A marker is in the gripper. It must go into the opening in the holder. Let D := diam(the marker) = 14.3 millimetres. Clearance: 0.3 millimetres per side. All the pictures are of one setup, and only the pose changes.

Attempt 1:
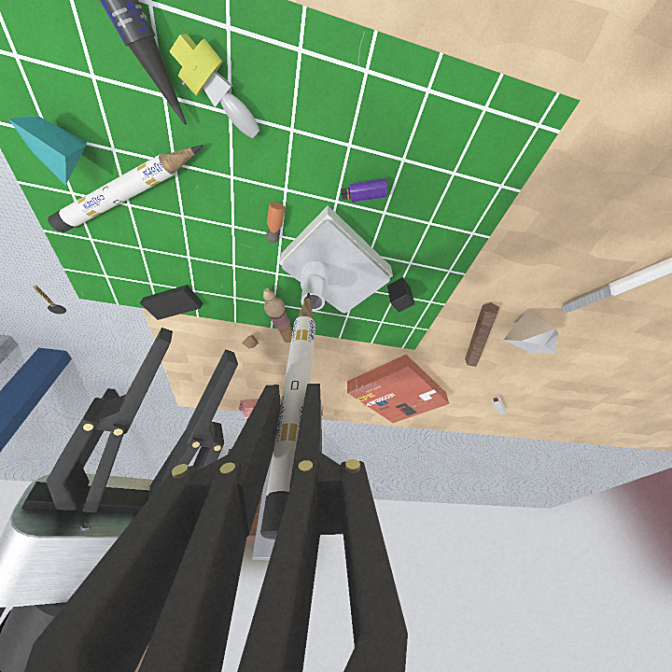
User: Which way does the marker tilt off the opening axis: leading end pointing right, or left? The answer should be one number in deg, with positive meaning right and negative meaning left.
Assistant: 1
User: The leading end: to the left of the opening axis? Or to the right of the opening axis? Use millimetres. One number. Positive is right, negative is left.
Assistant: -3.7
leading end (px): (308, 293)

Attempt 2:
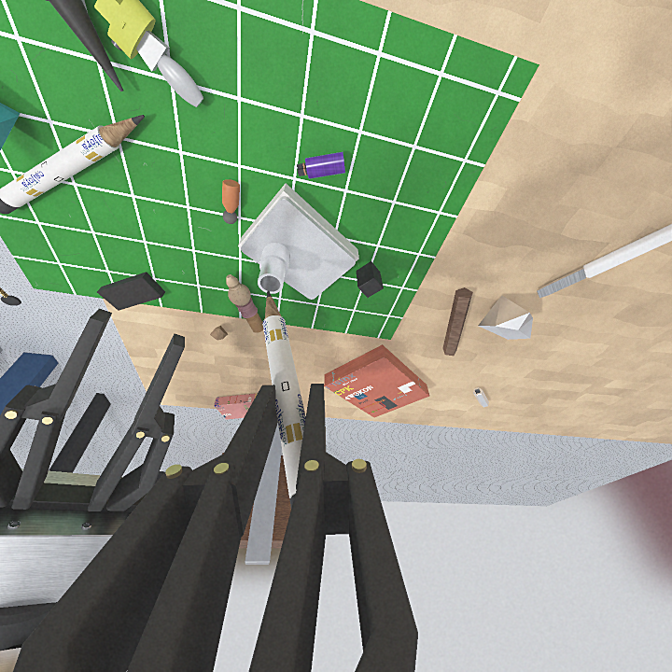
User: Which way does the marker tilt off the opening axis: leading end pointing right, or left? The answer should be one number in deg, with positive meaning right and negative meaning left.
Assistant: -15
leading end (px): (268, 291)

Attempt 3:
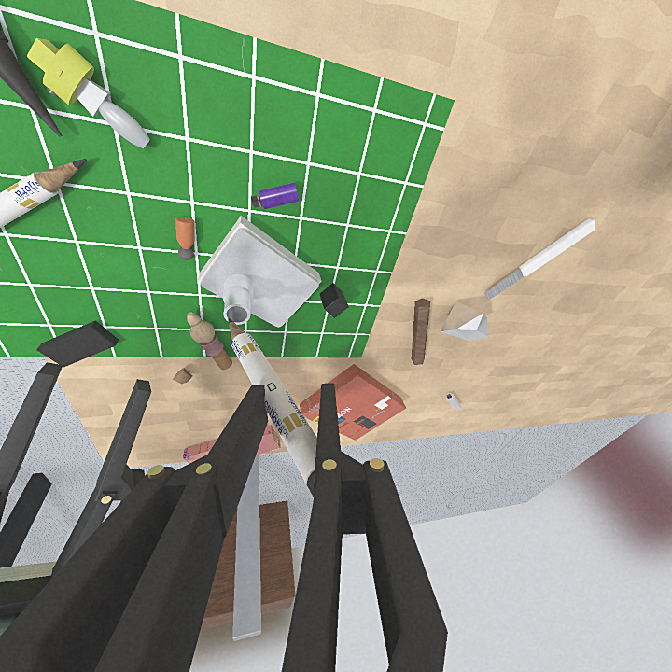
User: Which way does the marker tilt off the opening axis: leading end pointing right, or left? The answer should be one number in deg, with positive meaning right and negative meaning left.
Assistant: -19
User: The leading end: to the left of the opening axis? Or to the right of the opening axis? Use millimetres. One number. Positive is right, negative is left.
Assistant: -5.5
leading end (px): (228, 318)

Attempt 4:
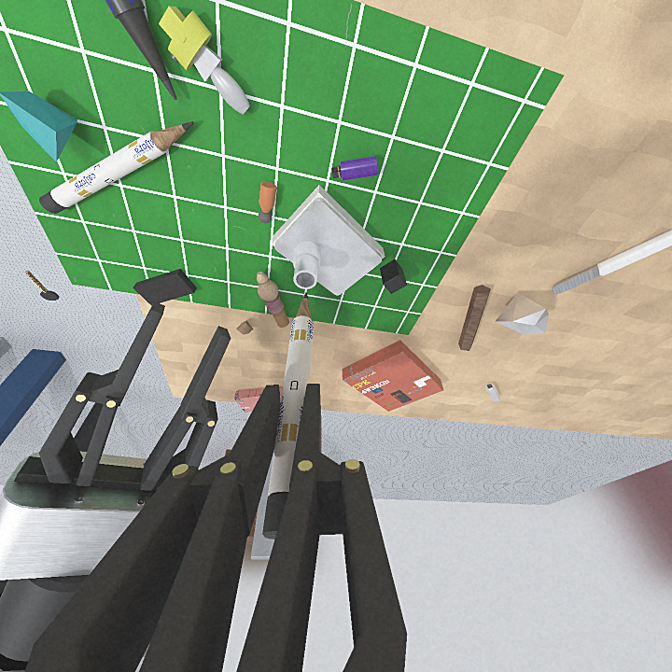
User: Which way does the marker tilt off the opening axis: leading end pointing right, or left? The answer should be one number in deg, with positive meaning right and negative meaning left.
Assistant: 1
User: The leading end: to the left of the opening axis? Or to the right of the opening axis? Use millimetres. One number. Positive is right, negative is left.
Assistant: 1.6
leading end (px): (306, 293)

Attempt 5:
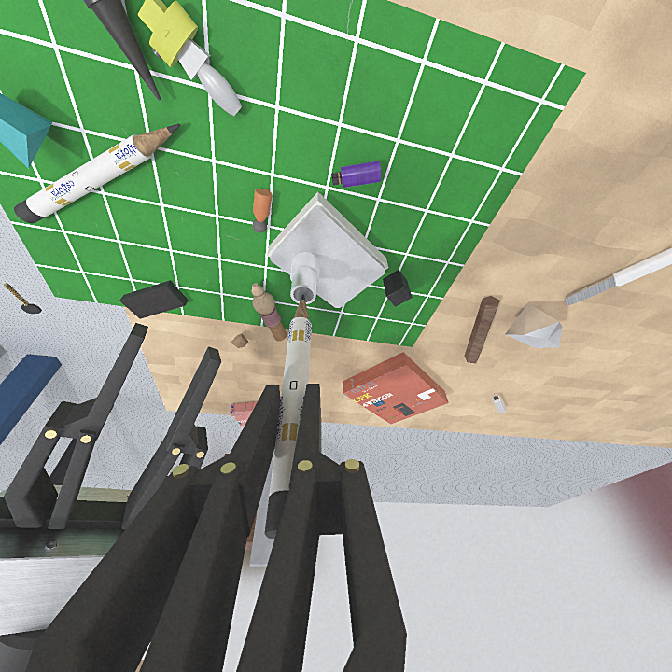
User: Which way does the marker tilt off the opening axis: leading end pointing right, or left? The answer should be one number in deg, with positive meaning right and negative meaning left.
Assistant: 0
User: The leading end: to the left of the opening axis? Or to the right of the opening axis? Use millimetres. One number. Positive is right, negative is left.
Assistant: 0.0
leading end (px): (303, 295)

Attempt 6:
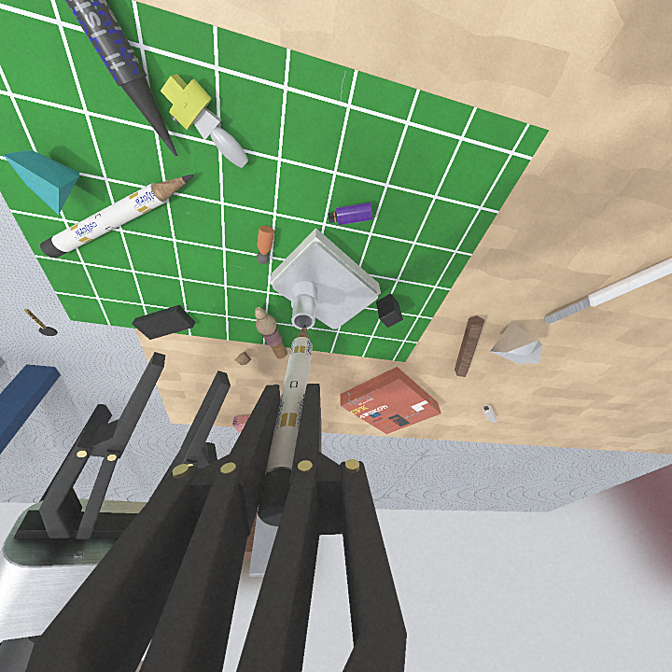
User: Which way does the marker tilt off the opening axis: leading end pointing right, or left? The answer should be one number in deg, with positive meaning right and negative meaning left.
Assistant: 2
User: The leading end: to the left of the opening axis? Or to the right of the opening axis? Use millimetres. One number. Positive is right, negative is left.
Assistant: 1.6
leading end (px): (305, 325)

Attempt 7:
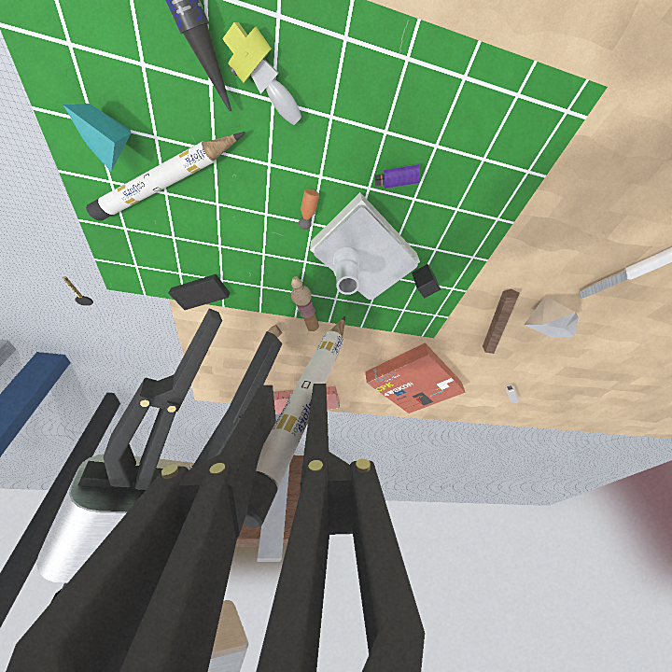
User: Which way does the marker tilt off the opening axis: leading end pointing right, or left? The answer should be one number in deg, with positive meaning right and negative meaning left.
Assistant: 16
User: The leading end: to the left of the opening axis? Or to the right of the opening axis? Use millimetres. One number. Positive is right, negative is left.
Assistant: -4.1
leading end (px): (344, 316)

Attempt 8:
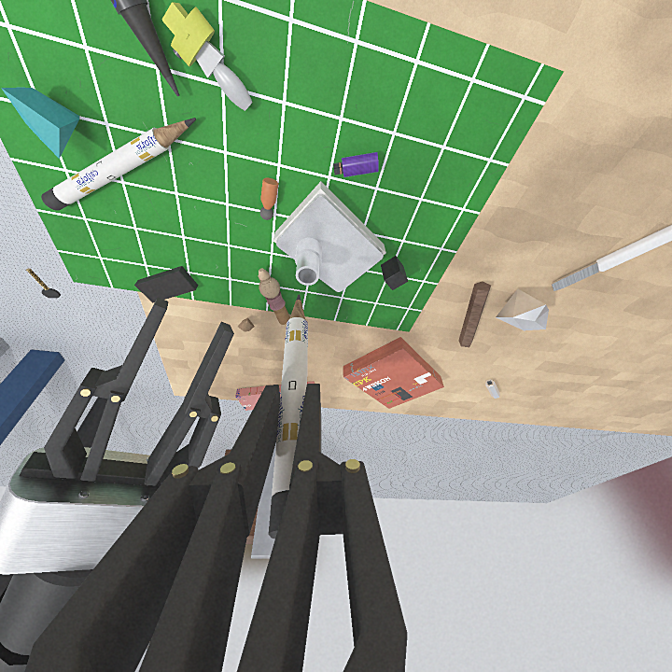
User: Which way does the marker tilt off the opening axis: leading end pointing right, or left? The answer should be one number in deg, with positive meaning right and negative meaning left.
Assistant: -2
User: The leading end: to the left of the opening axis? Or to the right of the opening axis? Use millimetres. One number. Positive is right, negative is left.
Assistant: -5.2
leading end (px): (298, 295)
